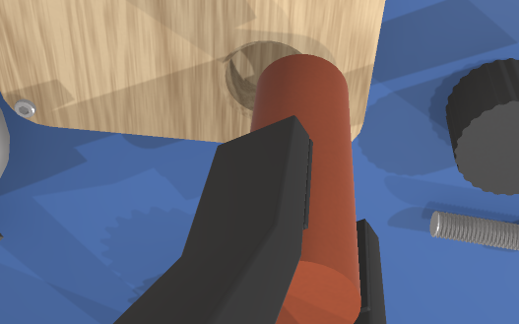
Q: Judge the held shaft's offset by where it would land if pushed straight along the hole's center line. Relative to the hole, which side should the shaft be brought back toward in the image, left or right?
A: Left

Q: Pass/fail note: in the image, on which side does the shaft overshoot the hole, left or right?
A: Right

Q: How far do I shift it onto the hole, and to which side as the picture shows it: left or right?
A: 8 mm to the left

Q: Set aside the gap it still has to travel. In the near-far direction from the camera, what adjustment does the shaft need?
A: Move it farther from the camera.
